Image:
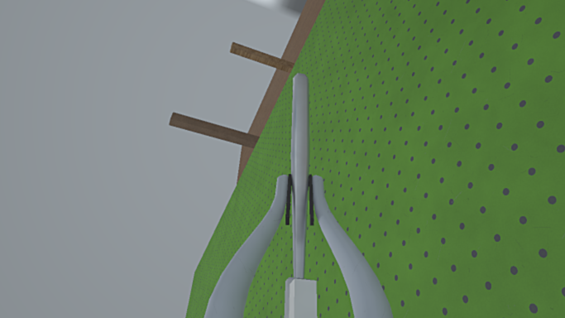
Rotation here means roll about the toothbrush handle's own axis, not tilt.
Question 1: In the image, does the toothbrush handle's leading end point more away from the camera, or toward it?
away
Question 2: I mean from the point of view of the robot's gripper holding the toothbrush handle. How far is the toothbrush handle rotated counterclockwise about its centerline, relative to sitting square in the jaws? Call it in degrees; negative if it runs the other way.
-13.7
